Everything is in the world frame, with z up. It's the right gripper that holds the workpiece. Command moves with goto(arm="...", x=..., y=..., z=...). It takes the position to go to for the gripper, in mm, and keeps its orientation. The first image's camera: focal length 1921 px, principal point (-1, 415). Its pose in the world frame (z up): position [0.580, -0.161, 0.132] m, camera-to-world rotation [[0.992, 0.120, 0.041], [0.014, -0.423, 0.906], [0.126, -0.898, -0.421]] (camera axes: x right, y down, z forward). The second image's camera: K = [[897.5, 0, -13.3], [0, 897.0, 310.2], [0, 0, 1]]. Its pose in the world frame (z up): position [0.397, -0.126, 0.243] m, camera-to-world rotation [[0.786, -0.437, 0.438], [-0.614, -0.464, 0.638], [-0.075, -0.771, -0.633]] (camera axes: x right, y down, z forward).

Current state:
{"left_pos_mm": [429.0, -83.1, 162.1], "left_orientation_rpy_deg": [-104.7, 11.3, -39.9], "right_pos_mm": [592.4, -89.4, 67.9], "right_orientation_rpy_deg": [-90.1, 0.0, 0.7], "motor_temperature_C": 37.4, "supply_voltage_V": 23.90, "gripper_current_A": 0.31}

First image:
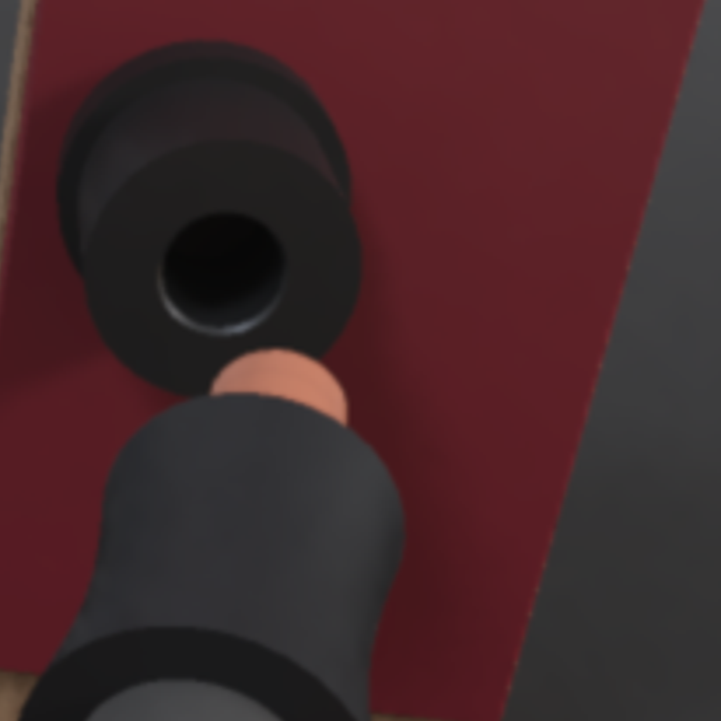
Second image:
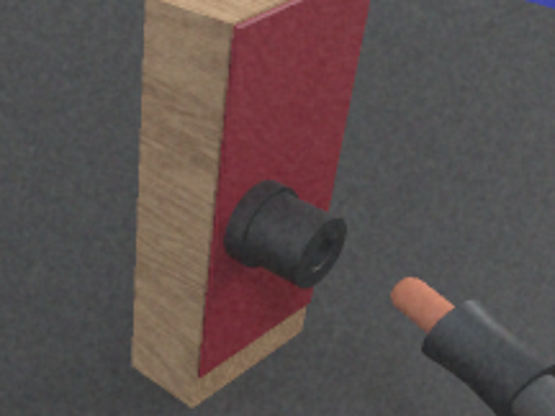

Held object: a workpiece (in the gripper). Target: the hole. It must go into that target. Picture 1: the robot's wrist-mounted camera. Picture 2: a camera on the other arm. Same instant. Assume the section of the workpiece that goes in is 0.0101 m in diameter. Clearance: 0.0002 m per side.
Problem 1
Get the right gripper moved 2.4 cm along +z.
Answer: goto(arm="right", x=592.4, y=-89.4, z=91.9)
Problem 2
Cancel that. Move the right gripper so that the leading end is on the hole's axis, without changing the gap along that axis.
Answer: goto(arm="right", x=590.5, y=-89.4, z=67.8)
